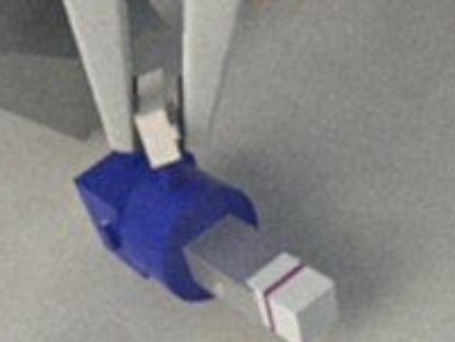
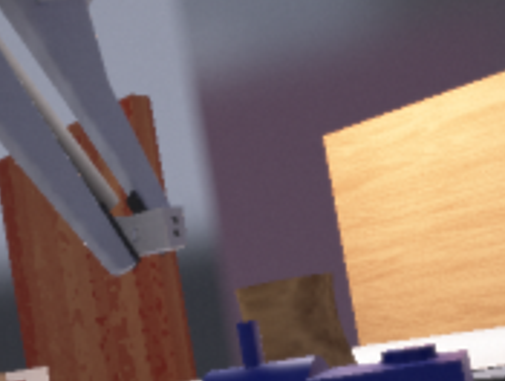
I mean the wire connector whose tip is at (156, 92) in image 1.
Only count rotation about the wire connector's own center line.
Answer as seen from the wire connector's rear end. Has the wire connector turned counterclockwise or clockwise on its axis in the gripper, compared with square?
counterclockwise

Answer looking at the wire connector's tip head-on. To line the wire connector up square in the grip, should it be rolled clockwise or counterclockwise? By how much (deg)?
counterclockwise, 18.1°

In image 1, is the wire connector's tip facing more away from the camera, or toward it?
away

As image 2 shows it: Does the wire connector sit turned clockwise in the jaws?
yes

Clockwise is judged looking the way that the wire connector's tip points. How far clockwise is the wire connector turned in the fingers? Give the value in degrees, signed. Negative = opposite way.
-18.1
